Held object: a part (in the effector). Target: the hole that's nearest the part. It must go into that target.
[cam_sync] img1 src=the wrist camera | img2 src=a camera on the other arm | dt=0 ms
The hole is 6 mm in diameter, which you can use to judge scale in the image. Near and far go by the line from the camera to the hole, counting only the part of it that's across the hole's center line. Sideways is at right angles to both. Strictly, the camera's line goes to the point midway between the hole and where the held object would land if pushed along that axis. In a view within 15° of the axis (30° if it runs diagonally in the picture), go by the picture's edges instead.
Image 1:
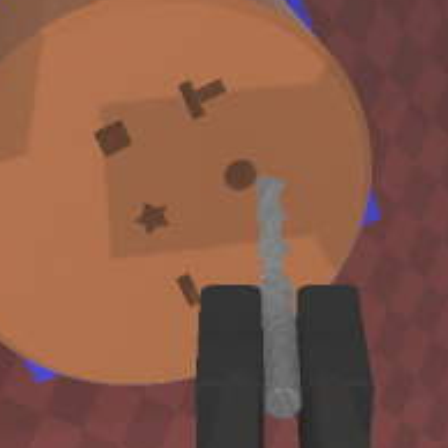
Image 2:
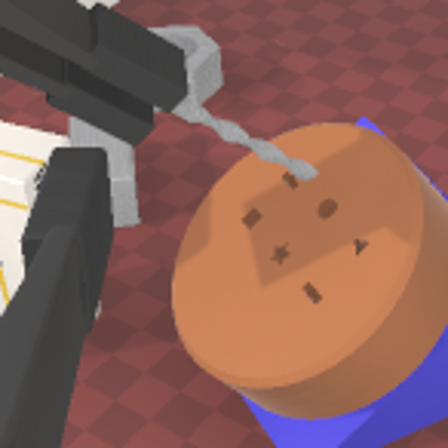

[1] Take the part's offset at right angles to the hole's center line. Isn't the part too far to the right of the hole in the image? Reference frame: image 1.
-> Yes
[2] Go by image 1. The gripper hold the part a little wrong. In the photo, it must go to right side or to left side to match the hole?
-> Left side
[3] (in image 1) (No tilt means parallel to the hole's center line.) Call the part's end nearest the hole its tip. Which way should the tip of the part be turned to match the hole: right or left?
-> Left
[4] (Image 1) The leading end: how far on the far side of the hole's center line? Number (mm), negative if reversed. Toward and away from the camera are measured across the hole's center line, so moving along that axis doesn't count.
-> -2.0
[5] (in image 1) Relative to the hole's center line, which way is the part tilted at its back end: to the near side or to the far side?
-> Near side
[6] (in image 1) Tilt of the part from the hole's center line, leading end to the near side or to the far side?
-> Far side
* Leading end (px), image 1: [270, 182]
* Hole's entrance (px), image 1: [240, 175]
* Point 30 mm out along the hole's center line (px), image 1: [292, 259]
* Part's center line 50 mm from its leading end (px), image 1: [278, 330]
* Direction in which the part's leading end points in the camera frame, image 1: [0.00, -0.51, 0.86]
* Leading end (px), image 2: [311, 175]
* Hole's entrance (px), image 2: [327, 208]
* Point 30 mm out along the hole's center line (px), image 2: [265, 151]
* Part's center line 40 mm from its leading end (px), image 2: [189, 110]
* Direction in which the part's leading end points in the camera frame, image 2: [0.74, 0.38, 0.55]
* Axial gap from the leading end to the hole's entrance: 10.4 mm
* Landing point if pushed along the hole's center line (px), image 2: [331, 194]
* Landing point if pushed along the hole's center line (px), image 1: [253, 155]
